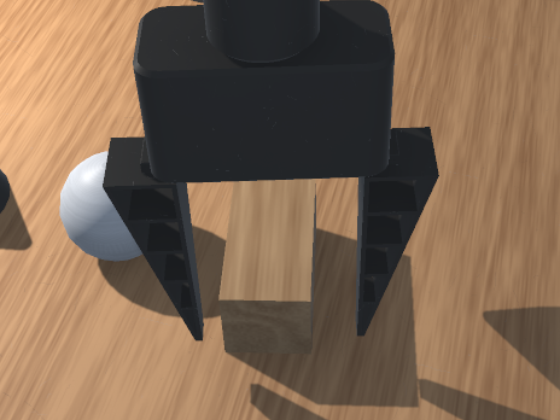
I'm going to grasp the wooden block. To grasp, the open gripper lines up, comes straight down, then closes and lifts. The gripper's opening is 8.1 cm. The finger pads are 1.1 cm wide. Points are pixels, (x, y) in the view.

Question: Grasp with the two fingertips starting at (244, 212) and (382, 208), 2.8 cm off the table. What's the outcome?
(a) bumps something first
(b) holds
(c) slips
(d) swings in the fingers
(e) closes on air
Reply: a
